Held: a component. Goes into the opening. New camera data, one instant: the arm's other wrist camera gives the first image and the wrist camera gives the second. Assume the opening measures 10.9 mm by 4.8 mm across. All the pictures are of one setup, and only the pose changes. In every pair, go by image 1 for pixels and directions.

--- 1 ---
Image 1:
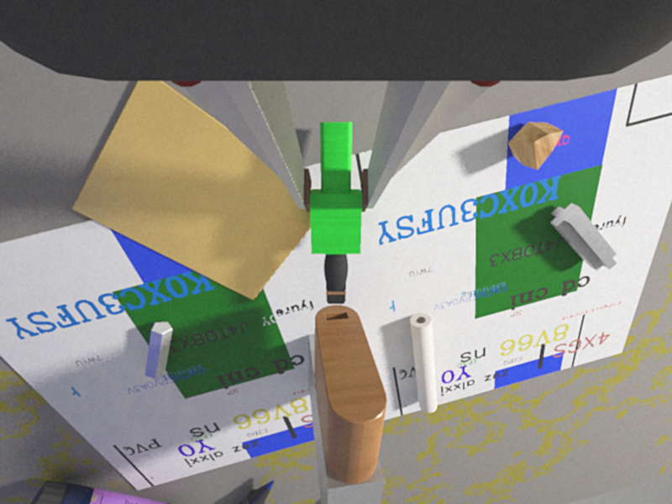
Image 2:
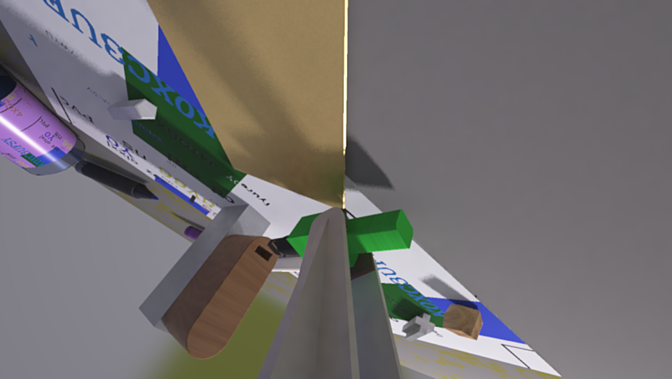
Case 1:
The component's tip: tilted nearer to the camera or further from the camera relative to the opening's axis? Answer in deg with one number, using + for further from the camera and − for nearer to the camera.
-10
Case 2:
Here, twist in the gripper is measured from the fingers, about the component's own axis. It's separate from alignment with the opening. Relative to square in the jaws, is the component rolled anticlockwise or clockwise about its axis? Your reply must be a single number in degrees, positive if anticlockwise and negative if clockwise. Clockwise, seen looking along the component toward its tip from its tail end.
0

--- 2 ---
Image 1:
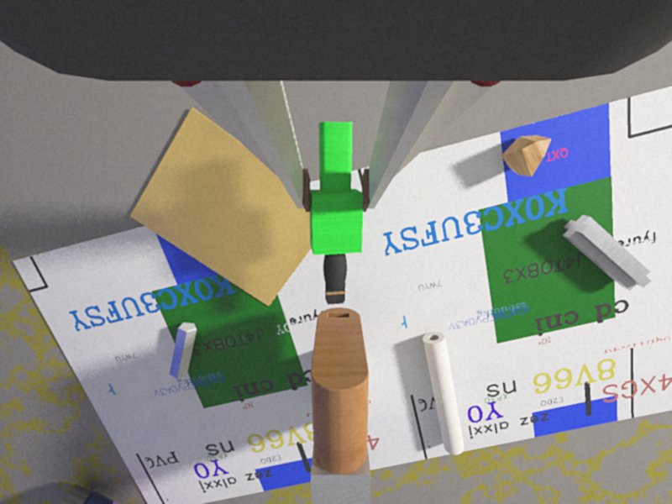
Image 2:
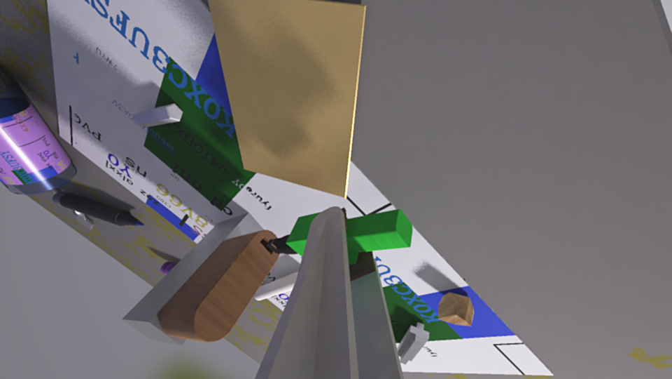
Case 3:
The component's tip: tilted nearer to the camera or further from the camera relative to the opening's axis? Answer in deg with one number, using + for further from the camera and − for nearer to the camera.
2
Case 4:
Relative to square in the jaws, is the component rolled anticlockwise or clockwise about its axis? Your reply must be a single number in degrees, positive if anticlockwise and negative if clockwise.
9

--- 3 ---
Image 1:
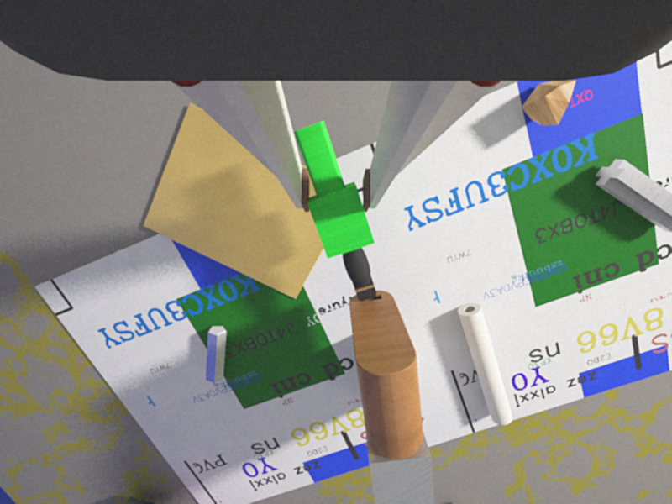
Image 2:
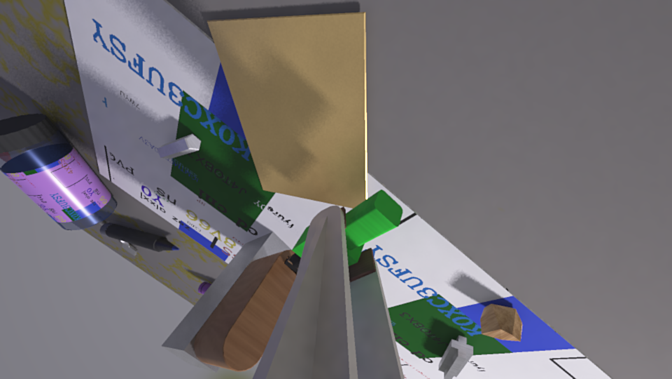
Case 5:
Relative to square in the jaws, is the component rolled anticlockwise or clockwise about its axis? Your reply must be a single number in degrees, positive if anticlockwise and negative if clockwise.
0

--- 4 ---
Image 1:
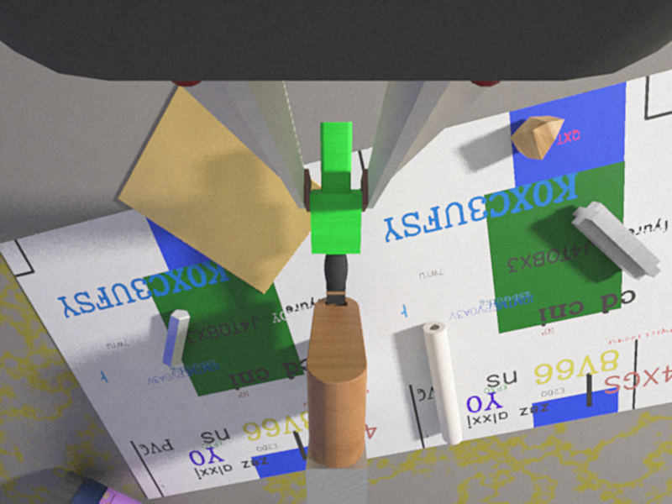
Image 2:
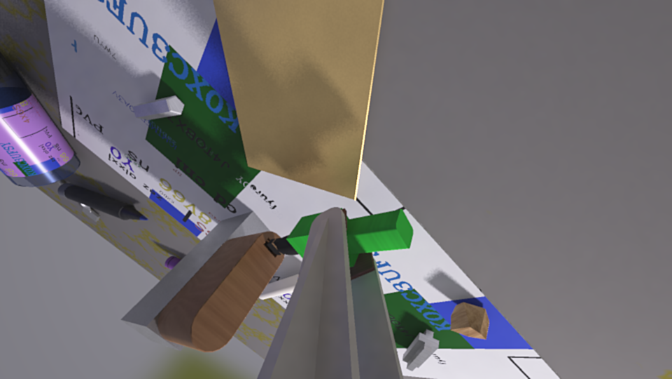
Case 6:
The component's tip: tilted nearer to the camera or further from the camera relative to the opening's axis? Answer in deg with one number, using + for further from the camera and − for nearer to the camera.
0
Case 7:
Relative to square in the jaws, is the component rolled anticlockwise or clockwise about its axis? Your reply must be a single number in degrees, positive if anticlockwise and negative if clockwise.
0

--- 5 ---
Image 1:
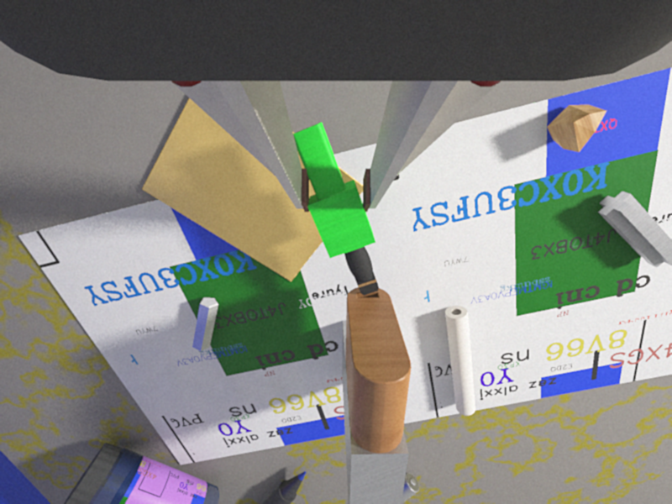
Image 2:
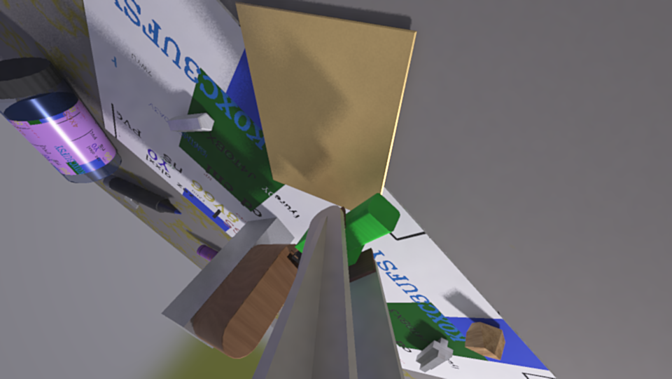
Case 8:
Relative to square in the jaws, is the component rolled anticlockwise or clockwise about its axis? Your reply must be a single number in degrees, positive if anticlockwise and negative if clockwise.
0
